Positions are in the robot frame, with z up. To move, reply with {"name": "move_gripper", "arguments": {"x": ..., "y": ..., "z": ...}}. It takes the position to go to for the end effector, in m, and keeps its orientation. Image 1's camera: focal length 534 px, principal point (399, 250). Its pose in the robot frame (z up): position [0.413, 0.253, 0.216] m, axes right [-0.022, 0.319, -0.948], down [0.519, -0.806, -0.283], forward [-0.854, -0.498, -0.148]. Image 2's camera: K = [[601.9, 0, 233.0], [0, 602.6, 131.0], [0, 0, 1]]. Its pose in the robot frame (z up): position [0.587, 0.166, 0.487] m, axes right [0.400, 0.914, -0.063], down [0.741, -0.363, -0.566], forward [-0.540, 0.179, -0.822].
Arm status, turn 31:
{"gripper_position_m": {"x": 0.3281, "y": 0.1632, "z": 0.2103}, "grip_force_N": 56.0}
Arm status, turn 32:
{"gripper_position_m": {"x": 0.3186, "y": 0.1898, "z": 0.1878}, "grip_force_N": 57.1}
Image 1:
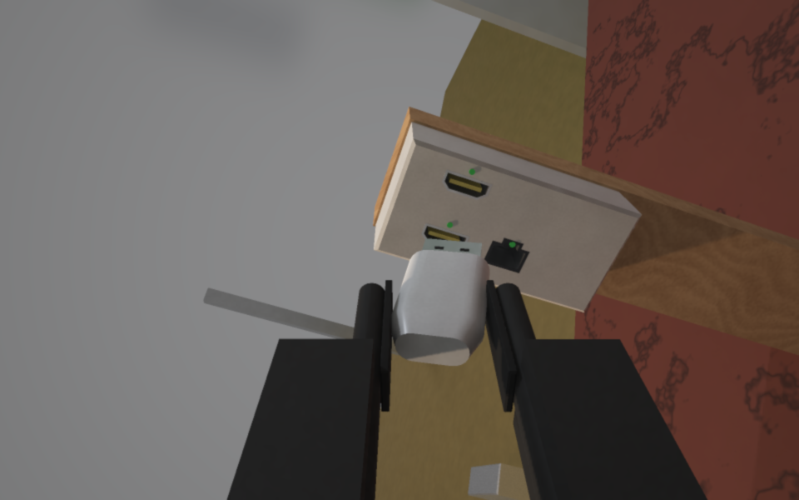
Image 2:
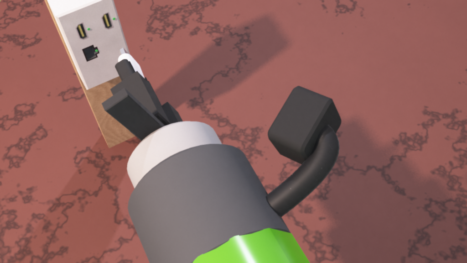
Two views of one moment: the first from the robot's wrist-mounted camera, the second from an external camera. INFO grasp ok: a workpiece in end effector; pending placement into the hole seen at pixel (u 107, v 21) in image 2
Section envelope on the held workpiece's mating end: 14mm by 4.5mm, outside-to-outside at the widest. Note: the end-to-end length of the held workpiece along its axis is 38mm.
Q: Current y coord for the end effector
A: 0.1898 m

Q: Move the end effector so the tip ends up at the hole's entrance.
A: {"name": "move_gripper", "arguments": {"x": 0.2723, "y": 0.1882, "z": 0.1796}}

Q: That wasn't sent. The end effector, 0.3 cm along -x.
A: {"name": "move_gripper", "arguments": {"x": 0.3156, "y": 0.1898, "z": 0.1878}}
